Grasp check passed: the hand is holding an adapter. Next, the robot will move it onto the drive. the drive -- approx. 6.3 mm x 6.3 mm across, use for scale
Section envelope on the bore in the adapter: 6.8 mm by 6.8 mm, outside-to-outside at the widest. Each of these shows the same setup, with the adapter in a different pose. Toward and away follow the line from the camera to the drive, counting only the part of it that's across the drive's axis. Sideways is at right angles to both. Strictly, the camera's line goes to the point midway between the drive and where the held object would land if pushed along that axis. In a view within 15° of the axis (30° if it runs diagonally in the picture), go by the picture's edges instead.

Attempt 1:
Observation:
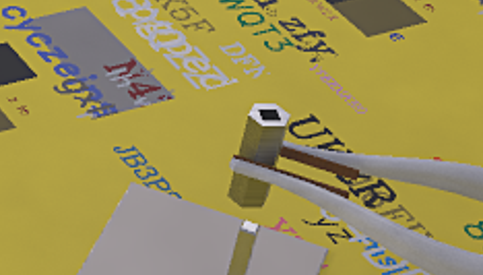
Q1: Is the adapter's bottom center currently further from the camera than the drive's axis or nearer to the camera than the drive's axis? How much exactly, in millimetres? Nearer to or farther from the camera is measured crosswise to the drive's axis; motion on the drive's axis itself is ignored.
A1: Further, 2.6 mm
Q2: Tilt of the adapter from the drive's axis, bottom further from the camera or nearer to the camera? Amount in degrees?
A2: 0 degrees
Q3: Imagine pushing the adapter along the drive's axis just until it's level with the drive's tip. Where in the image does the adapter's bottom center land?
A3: (241, 219)

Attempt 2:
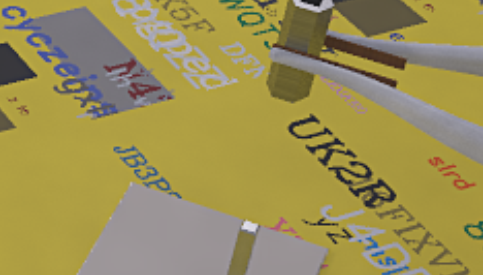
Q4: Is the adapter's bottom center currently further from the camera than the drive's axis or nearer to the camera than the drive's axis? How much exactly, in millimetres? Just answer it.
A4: 0.0 mm
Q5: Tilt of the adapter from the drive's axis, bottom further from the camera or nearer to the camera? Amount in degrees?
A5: 0 degrees
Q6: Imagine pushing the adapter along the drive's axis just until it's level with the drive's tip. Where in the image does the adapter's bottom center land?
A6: (249, 226)

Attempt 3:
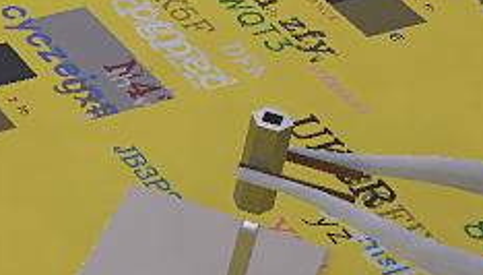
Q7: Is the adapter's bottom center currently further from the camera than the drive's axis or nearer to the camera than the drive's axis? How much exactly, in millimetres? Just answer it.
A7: Further, 2.1 mm
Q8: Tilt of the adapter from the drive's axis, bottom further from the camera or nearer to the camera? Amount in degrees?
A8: Nearer, 2 degrees
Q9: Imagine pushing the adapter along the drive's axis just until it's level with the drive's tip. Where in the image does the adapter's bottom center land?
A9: (247, 222)

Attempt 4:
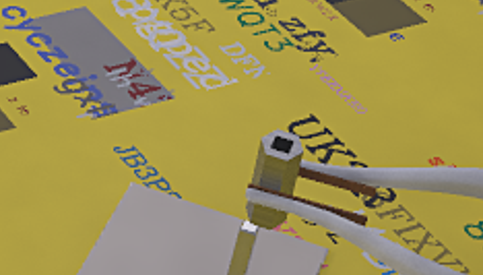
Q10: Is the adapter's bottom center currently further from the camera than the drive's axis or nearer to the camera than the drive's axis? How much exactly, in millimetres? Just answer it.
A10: Nearer, 0.5 mm
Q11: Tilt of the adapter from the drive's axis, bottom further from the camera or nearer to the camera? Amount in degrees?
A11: Further, 10 degrees
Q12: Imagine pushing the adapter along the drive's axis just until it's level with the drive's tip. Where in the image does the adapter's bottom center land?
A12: (261, 230)

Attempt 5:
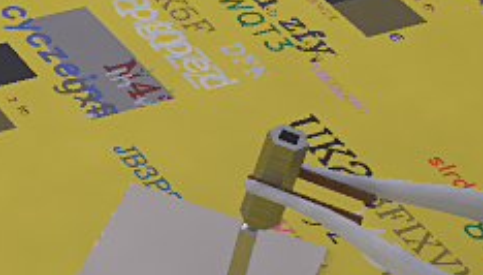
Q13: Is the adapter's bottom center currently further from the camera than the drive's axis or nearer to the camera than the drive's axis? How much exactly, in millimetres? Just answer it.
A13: Nearer, 0.3 mm
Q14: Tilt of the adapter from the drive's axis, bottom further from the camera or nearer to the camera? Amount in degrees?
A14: Nearer, 2 degrees
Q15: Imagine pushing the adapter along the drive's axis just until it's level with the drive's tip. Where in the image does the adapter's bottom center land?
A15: (255, 228)

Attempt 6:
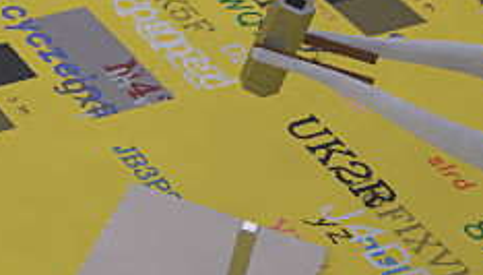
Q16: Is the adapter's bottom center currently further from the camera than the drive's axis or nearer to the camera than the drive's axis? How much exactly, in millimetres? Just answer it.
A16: Further, 16.1 mm
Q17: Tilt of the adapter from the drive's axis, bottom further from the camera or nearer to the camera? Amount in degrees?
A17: Further, 1 degree
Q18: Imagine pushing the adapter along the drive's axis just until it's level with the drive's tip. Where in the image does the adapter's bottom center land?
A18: (230, 193)

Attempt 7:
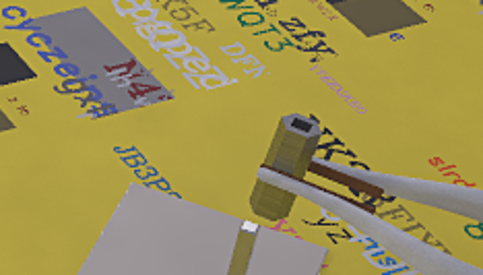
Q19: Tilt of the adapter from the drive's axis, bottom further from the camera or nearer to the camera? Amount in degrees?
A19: Nearer, 5 degrees
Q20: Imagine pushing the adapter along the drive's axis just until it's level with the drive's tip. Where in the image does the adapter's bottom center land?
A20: (262, 229)

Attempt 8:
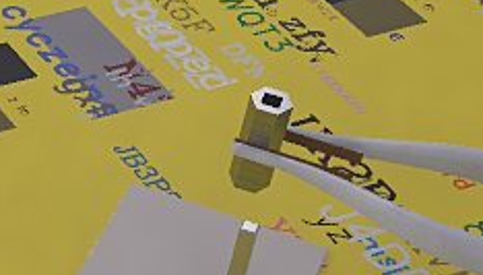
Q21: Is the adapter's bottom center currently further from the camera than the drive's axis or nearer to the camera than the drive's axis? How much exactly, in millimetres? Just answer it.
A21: Further, 0.7 mm
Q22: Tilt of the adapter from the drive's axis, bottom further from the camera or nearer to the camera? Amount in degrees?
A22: Further, 3 degrees
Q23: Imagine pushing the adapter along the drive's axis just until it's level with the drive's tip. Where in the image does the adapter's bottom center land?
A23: (237, 221)
